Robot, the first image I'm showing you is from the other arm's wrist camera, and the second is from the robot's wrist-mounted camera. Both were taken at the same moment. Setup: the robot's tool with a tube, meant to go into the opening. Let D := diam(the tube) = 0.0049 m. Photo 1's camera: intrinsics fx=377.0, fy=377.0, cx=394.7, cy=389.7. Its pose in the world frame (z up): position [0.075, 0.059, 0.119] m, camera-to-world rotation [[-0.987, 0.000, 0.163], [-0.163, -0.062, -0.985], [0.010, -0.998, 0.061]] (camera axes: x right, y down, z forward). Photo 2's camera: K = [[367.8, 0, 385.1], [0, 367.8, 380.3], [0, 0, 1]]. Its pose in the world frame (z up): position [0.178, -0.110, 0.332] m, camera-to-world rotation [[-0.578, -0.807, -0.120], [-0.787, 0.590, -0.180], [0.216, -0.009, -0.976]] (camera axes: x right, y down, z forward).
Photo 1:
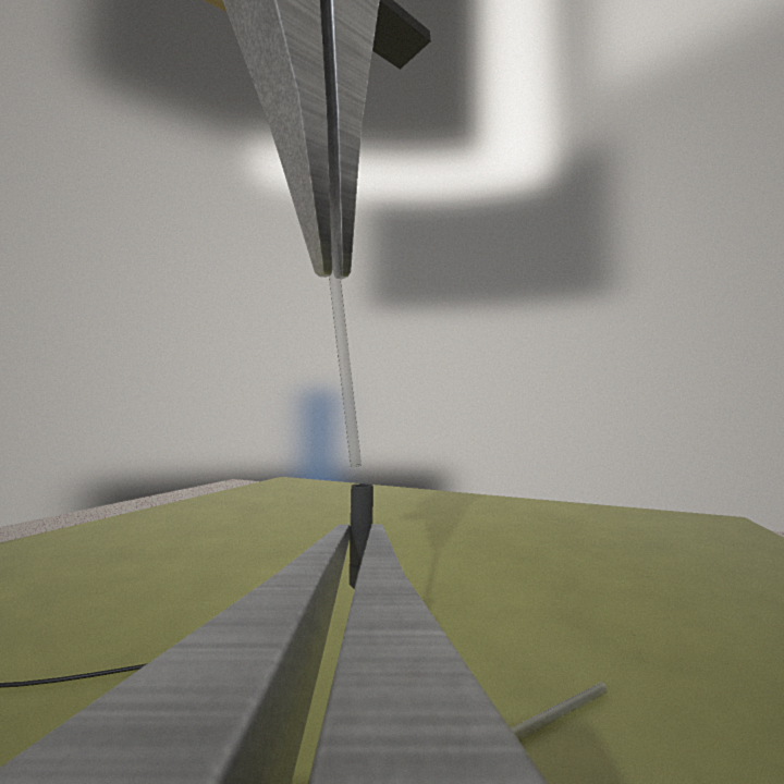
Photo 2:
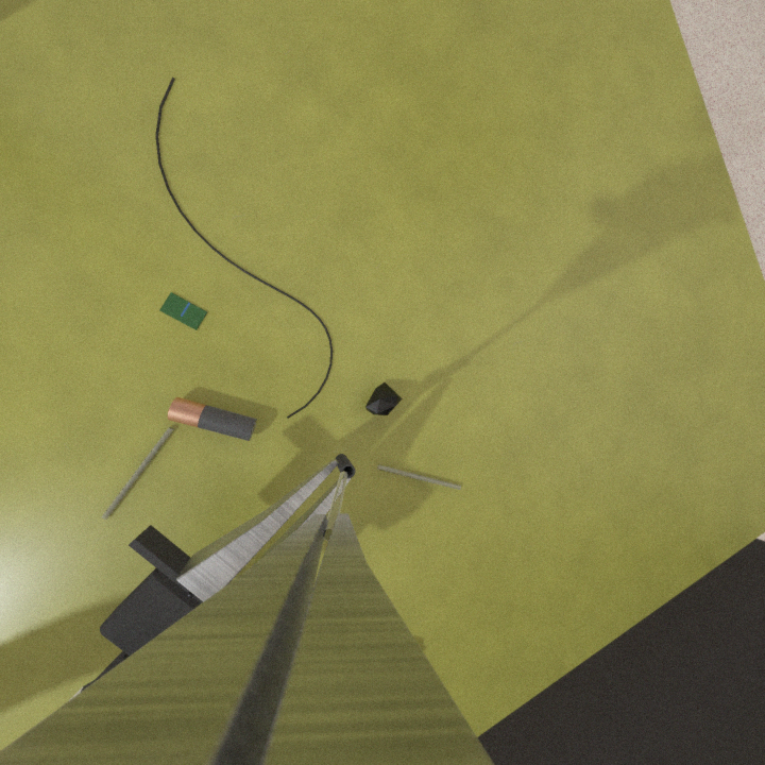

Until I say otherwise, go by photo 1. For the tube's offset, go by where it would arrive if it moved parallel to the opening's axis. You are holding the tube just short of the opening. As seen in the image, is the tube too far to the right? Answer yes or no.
No

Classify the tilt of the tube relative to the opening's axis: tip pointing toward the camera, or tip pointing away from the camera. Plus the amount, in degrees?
Away, 7°

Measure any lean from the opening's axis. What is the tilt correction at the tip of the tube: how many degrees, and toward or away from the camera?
7° toward the camera

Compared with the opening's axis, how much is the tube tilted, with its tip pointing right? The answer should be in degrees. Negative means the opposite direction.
7

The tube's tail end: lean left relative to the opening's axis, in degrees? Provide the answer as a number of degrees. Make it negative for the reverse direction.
7

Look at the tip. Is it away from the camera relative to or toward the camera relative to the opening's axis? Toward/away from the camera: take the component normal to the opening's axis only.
Toward

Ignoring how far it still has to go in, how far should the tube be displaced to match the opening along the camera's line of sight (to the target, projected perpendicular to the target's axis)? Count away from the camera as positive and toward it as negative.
+3 mm

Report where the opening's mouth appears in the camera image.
[362, 485]

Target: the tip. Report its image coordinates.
[356, 465]

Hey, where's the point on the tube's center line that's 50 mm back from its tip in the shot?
[342, 346]

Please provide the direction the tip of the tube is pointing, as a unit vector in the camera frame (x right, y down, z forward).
[0.10, 0.99, 0.06]

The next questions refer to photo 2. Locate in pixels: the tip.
[343, 475]

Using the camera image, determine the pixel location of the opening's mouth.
[348, 471]

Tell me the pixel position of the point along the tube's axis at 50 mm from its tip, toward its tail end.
[337, 500]

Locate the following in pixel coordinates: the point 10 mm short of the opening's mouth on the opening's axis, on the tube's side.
[350, 474]

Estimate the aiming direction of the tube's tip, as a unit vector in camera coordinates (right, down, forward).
[-0.05, 0.00, 1.00]

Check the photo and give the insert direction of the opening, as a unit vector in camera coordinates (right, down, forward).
[-0.23, 0.02, 0.97]

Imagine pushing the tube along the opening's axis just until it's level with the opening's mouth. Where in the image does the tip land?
[342, 472]

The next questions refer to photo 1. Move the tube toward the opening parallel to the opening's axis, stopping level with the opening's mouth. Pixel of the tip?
[355, 486]
